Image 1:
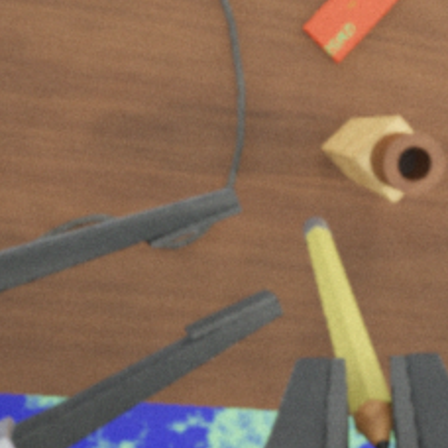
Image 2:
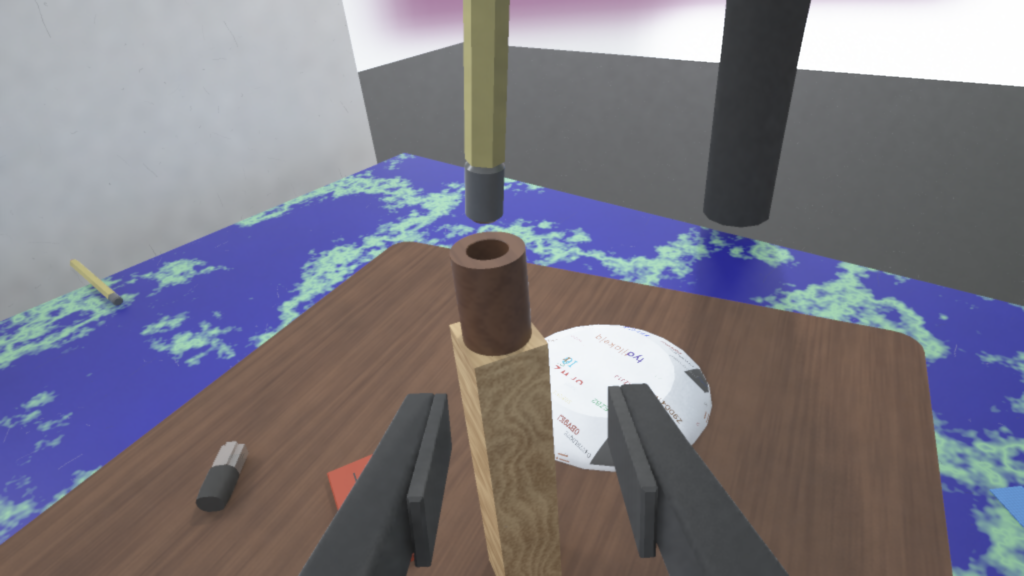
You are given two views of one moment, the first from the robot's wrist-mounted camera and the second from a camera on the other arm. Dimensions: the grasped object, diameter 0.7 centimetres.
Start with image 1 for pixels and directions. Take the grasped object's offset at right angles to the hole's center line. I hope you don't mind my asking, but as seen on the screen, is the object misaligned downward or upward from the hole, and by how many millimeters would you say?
Downward, 16.3 mm
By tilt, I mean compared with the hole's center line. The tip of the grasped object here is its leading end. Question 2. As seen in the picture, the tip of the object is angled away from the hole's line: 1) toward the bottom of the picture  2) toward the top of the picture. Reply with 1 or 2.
2
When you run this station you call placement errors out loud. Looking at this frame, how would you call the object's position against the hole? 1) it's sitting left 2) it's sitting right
1
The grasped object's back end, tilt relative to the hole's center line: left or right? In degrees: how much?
0°
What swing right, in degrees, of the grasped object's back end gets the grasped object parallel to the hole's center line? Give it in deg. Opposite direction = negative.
0
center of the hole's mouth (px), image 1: (414, 164)
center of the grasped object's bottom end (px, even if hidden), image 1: (315, 227)
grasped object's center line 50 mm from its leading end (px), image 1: (334, 289)
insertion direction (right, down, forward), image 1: [-0.14, -0.15, 0.98]
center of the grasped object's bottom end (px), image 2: (484, 217)
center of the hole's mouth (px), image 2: (487, 249)
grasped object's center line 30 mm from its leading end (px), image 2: (485, 46)
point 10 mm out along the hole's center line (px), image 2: (483, 215)
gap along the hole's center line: 28.0 mm
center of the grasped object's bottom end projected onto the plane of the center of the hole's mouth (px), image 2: (498, 337)
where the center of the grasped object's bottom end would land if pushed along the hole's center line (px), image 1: (307, 215)
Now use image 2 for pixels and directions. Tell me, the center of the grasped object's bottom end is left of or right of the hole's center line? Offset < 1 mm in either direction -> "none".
none
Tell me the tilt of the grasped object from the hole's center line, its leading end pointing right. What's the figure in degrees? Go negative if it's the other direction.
-6
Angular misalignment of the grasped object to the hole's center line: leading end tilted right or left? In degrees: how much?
left, 6°
